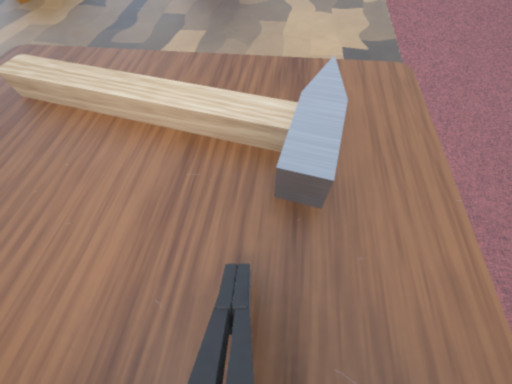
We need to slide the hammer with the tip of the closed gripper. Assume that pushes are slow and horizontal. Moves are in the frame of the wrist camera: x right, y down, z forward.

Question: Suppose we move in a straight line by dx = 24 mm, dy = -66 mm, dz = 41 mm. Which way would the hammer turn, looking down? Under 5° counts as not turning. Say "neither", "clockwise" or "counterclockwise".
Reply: neither
